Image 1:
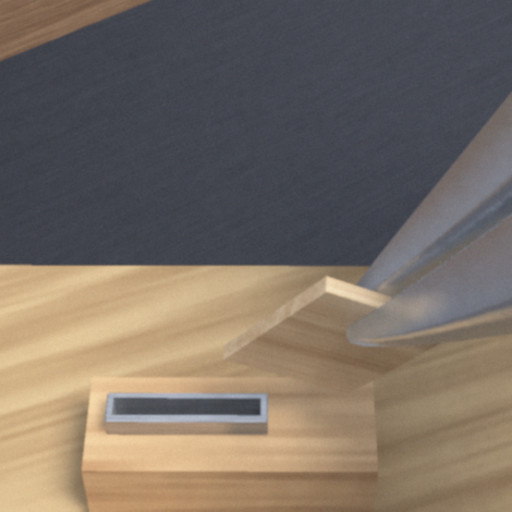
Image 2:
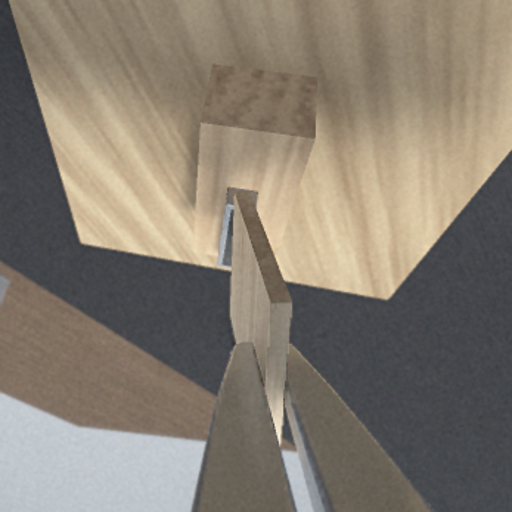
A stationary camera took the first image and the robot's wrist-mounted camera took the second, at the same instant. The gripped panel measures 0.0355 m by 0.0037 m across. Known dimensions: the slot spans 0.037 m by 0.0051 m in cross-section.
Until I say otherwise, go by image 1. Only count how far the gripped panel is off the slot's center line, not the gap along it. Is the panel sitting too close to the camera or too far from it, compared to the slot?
Too close

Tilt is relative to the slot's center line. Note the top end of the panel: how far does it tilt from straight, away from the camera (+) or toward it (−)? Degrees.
-15°

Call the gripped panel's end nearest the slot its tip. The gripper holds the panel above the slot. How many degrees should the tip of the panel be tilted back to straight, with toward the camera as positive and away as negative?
+15°

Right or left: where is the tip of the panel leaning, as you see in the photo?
left

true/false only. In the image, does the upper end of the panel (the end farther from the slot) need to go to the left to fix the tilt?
true

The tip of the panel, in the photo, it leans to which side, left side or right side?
left

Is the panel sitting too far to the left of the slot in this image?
No

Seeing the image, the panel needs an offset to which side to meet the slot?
The left

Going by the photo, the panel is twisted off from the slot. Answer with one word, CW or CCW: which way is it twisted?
CCW
